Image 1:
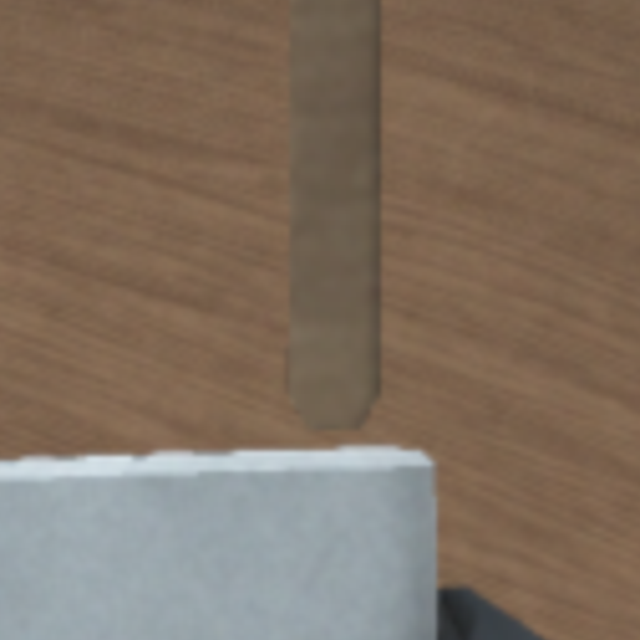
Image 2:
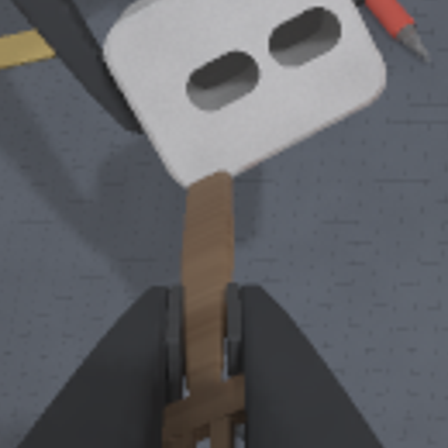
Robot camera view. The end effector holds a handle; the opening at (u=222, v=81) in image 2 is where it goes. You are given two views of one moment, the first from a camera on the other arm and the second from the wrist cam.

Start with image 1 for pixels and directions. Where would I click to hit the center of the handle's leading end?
(333, 428)
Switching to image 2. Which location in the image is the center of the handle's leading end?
(209, 180)
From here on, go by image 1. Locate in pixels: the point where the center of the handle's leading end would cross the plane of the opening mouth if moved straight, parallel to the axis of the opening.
(334, 449)
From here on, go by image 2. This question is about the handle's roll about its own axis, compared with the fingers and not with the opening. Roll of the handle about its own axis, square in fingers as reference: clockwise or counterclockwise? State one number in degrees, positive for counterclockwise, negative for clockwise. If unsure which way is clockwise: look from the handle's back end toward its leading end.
24
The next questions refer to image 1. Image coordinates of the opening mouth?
(214, 454)
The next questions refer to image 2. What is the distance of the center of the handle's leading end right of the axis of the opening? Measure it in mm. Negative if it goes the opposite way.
-3.1
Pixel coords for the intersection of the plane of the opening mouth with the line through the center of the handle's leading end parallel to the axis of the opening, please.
(209, 177)
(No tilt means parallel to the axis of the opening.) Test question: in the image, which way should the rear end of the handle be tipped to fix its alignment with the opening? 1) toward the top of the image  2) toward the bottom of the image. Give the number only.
1
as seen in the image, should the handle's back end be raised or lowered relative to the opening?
it should be raised.
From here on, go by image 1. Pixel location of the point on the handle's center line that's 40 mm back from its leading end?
(335, 79)
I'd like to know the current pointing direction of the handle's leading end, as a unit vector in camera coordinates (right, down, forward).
[-0.01, 0.99, 0.15]
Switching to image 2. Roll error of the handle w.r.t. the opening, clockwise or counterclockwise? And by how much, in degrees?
Clockwise, 3 degrees
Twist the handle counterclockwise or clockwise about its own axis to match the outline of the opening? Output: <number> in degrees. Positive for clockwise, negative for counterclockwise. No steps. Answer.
-3
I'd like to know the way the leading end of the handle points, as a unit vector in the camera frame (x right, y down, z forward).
[-0.02, -0.41, 0.91]
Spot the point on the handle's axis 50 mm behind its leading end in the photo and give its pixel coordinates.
(207, 251)
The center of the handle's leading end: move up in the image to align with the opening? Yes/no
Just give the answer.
Yes
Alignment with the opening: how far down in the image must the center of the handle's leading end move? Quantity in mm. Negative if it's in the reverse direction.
-22.2
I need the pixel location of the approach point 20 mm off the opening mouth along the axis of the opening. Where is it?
(225, 94)
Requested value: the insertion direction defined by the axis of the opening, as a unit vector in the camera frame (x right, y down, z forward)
[-0.04, -0.37, 0.93]
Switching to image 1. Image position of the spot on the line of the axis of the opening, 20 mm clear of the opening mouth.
(207, 258)
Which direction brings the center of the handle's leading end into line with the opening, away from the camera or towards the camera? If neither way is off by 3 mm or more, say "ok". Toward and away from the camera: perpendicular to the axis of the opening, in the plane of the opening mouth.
Towards
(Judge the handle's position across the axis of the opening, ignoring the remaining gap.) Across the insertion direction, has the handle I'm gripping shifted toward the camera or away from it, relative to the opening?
It has shifted away from the camera.
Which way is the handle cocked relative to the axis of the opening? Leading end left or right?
Left
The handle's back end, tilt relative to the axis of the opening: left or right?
Right
